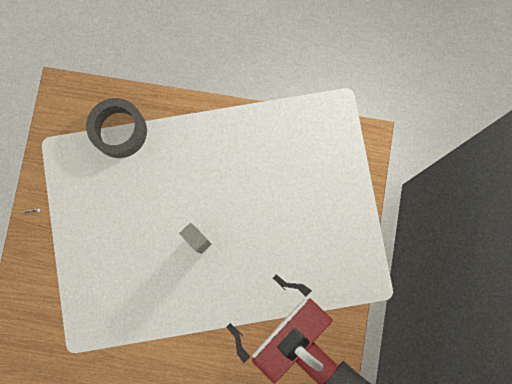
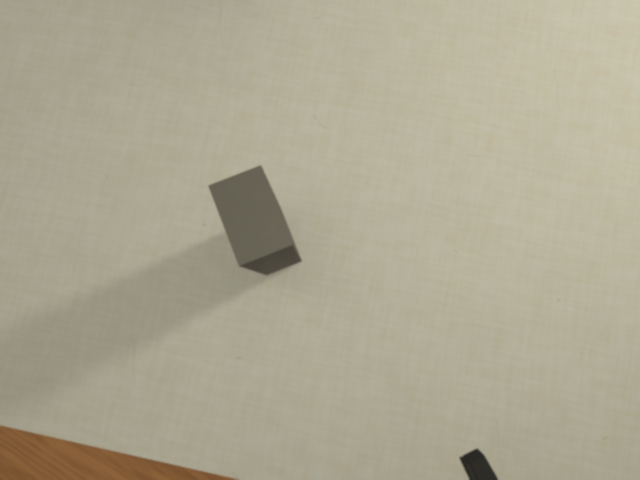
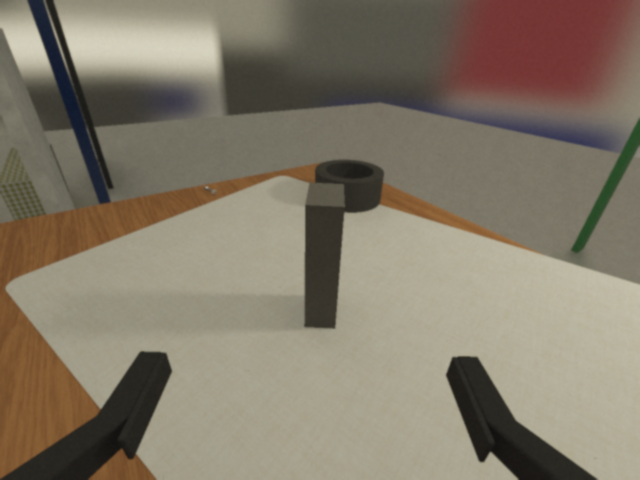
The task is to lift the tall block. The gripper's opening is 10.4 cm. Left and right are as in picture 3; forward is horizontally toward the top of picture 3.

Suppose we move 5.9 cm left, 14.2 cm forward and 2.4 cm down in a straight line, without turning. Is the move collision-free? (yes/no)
no
